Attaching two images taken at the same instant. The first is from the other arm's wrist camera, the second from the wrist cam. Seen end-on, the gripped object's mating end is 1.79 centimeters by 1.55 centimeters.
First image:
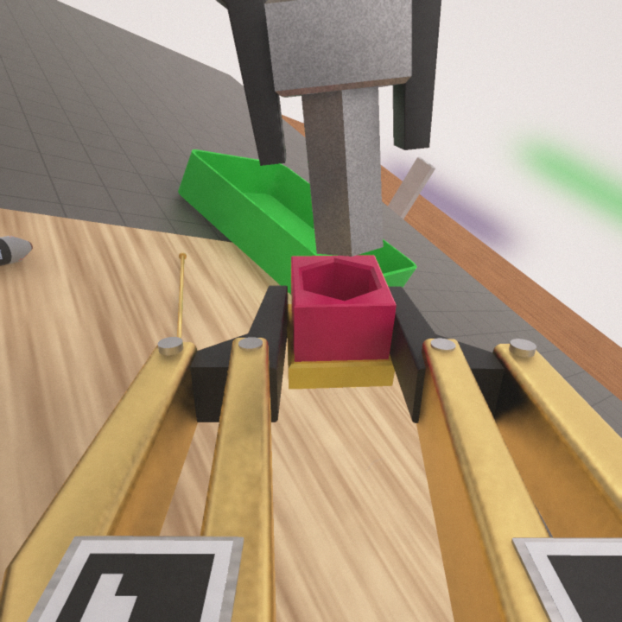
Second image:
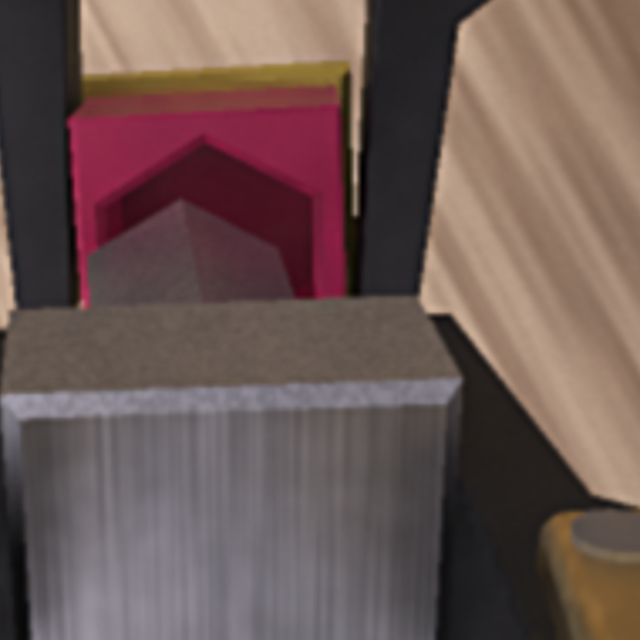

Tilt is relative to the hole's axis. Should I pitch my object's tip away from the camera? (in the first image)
Yes.
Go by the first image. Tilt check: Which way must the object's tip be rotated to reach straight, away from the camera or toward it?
The tip must be rotated 6° away from the camera.
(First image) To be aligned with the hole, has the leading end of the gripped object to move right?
No
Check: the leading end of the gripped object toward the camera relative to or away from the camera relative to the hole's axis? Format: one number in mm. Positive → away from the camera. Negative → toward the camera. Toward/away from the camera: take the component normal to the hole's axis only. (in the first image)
+2
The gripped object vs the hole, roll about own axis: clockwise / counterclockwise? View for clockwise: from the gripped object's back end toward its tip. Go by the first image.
Clockwise
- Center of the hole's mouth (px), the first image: [338, 277]
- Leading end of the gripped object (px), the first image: [347, 244]
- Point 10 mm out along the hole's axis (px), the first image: [340, 240]
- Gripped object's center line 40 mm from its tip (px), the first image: [335, 55]
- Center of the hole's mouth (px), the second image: [210, 263]
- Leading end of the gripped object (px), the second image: [183, 303]
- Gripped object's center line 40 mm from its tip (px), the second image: [221, 526]
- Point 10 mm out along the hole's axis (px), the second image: [205, 288]
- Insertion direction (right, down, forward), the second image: [0.10, -0.28, 0.95]
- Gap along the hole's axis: 8 mm
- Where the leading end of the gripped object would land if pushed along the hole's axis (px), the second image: [188, 282]
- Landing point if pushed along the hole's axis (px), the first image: [345, 274]
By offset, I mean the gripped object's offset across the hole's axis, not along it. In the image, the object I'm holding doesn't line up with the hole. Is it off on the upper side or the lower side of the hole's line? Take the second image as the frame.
lower
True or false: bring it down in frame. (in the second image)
False
